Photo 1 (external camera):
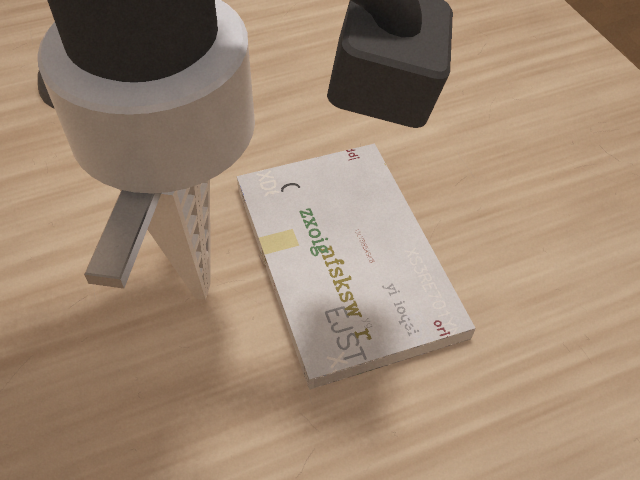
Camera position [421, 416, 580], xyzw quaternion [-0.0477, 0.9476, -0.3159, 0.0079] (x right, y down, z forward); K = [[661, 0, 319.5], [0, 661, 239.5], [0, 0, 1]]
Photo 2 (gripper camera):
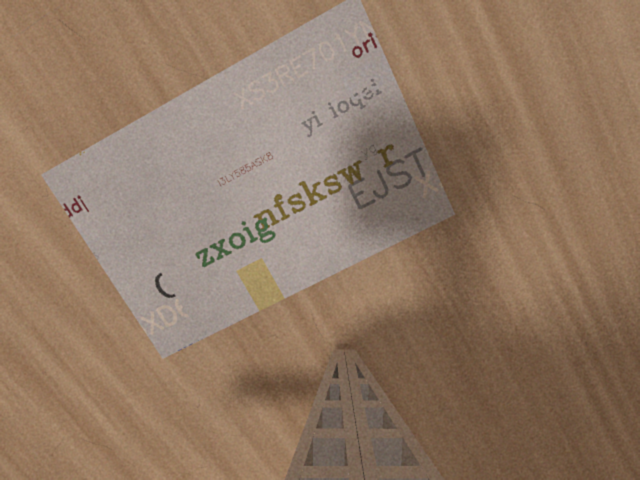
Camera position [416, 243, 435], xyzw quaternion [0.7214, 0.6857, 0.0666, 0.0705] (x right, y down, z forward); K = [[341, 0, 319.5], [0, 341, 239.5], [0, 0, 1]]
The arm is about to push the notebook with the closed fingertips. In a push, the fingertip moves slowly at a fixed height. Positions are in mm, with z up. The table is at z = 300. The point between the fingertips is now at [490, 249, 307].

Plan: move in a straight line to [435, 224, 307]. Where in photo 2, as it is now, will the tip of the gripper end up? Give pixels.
[271, 225]

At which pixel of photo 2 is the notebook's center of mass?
[253, 193]

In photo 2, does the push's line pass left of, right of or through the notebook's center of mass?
Through it

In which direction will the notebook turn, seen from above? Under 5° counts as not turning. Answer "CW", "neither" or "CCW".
neither

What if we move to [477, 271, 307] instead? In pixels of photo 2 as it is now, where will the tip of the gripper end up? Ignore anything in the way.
[396, 323]

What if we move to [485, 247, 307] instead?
[338, 344]

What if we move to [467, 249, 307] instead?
[341, 303]
